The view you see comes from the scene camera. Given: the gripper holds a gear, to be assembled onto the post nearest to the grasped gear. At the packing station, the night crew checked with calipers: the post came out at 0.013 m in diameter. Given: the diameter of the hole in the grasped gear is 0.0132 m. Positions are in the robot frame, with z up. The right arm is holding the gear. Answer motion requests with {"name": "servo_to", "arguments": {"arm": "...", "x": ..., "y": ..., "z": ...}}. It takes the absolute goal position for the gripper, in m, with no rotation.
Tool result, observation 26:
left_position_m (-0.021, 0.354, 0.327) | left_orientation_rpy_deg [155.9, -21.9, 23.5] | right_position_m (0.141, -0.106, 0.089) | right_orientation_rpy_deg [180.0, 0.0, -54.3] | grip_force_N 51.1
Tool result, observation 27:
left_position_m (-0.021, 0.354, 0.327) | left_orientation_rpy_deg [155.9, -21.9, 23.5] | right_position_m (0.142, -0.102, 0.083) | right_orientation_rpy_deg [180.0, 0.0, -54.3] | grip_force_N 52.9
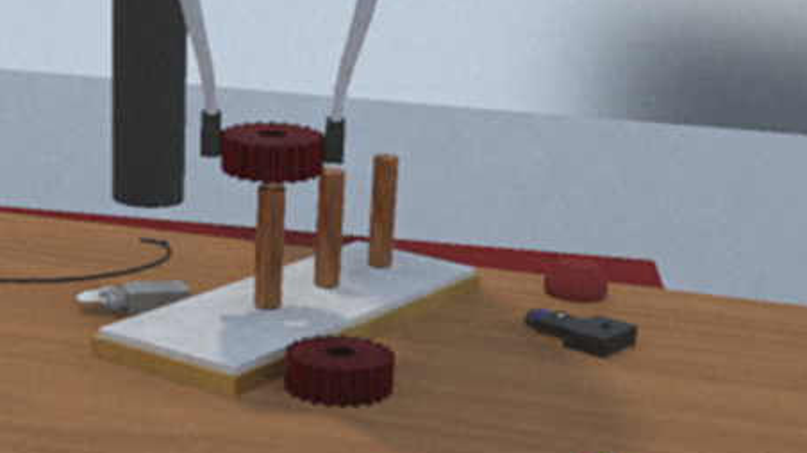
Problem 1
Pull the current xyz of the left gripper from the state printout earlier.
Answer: (-0.021, 0.354, 0.327)
